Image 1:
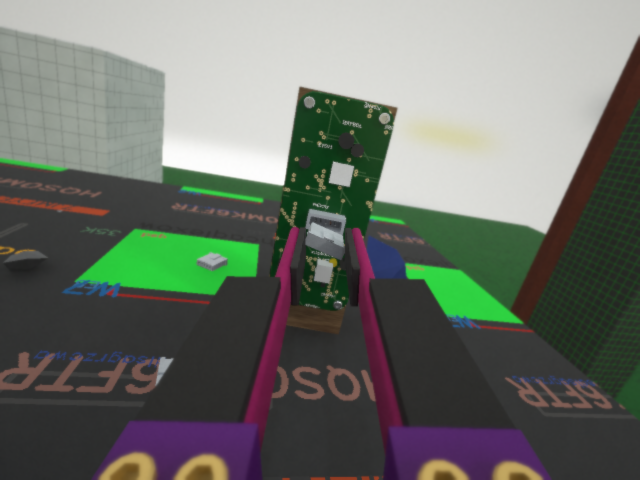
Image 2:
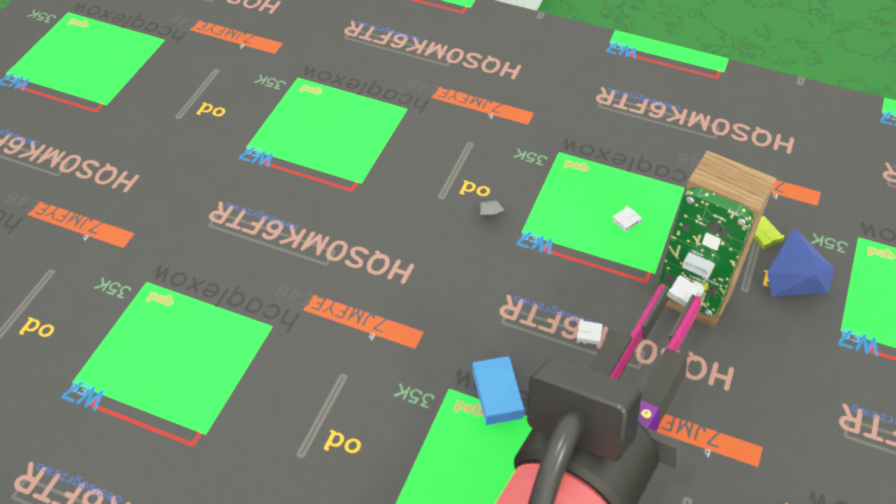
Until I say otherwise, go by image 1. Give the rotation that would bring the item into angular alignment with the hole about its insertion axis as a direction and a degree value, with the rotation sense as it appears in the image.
anticlockwise 13.3 deg
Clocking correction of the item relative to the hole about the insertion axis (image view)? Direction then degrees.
CCW 13.3 deg
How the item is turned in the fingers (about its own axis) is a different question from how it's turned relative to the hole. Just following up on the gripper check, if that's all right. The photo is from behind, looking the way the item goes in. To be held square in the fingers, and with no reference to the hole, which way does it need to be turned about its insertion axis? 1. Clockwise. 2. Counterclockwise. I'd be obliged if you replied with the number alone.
2
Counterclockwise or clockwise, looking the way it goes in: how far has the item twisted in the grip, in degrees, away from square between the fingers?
clockwise, 24.2 degrees
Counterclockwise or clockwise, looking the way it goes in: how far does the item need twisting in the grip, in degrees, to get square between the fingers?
counterclockwise, 24.2 degrees
